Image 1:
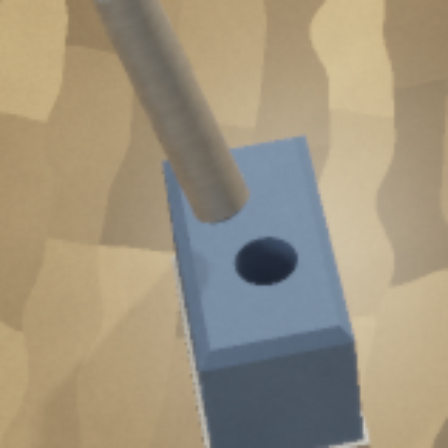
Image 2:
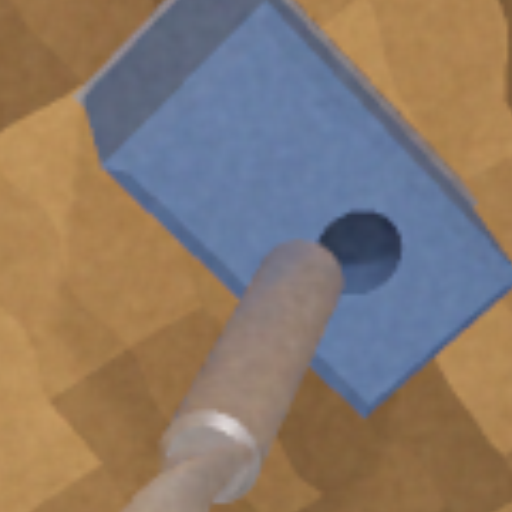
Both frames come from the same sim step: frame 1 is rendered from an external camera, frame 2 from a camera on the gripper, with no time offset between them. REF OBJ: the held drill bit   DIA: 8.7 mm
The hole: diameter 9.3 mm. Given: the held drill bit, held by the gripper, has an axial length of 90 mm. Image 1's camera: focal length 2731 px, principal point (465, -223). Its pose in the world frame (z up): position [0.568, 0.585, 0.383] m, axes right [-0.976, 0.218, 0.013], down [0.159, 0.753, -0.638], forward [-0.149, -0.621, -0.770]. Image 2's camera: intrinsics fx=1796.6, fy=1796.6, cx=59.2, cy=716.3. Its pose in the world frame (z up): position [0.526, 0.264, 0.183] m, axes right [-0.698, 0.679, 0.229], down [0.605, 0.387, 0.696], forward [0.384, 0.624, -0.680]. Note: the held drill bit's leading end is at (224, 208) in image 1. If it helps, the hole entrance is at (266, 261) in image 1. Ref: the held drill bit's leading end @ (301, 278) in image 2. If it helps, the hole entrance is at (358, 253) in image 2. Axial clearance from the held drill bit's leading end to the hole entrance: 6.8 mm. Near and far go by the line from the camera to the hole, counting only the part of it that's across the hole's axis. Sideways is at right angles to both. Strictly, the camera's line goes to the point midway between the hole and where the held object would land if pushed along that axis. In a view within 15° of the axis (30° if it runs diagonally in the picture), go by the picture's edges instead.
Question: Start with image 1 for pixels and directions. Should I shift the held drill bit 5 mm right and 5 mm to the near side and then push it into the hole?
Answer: No. Swing the held drill bit's rear end 16° right and 15° to the near side, pivoting on its leading end. Then make that move, and push it straight in.
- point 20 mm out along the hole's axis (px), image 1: (255, 165)
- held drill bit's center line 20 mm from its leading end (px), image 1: (172, 97)
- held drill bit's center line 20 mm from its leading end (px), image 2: (259, 360)
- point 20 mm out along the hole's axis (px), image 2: (402, 335)
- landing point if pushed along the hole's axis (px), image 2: (289, 251)
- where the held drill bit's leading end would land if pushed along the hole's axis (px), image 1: (228, 240)
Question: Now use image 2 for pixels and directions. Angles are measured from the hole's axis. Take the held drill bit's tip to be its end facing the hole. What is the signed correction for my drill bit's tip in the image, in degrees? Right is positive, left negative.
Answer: -19°
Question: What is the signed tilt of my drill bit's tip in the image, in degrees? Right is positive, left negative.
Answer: 19°
